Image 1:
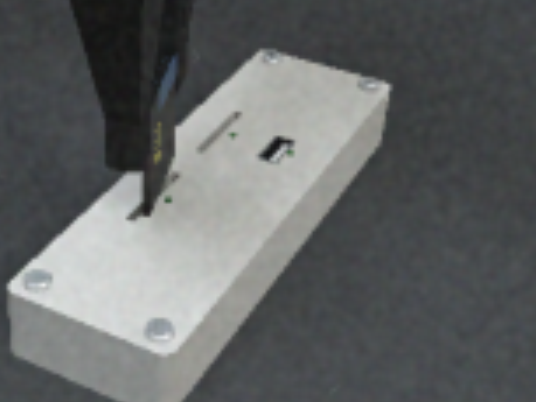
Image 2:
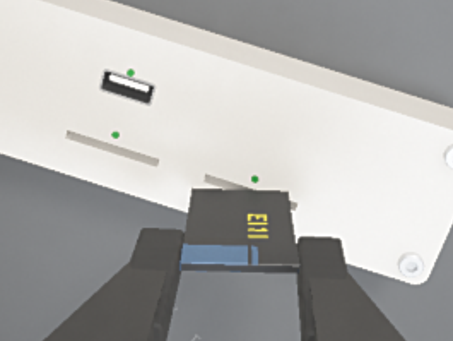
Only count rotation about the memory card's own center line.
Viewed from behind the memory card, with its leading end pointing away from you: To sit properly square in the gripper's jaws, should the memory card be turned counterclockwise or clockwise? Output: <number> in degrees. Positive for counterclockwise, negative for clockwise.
0

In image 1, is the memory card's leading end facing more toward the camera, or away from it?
Away
